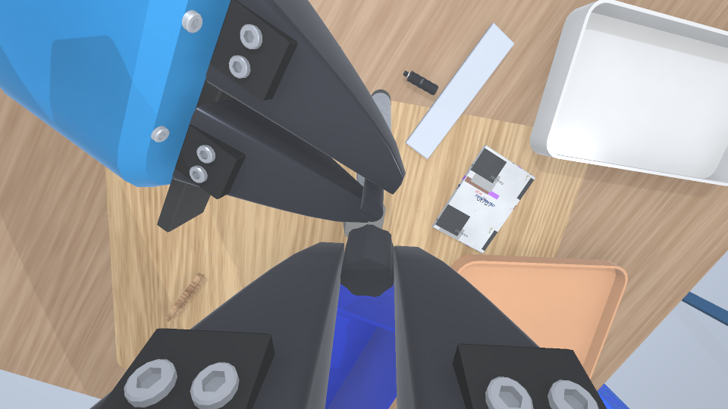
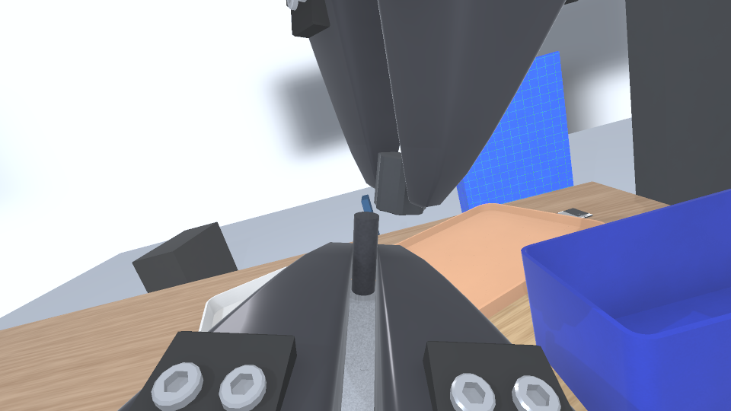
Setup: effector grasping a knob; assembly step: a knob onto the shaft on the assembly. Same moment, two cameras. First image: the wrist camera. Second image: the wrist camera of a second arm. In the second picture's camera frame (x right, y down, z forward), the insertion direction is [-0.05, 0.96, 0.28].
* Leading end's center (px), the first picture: [369, 243]
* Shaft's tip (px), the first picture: [371, 212]
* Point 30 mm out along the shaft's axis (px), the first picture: [365, 291]
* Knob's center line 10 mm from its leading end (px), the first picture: [367, 266]
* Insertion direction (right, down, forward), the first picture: [0.05, -0.53, 0.85]
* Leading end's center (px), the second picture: [399, 207]
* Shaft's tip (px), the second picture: [366, 215]
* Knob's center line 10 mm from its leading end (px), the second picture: [403, 172]
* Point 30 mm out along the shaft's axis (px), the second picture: [372, 98]
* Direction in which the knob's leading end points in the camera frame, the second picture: [-0.08, 0.96, 0.28]
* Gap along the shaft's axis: 1.1 mm
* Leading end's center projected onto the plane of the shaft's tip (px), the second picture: [399, 210]
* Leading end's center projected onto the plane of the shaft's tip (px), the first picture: [370, 240]
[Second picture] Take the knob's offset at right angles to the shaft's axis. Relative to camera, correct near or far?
Near
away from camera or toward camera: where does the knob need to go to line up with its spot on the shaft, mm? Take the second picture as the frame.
toward camera, 5.9 mm
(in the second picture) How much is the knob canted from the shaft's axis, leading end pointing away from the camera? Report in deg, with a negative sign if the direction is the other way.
0.0
